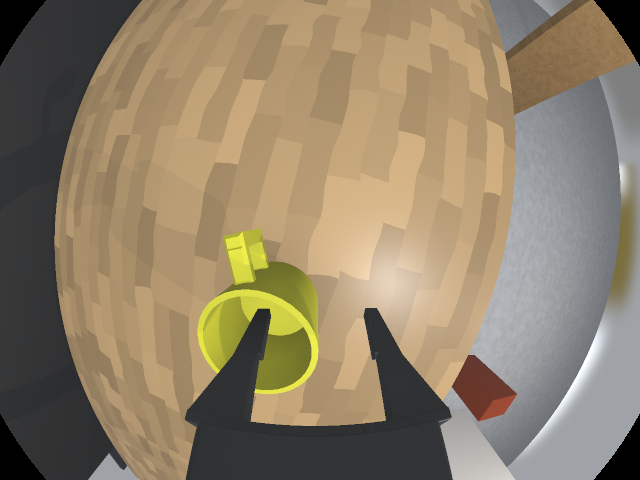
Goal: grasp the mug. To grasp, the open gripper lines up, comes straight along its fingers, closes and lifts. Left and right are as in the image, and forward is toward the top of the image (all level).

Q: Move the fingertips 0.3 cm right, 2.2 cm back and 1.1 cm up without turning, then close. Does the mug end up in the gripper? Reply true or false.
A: true
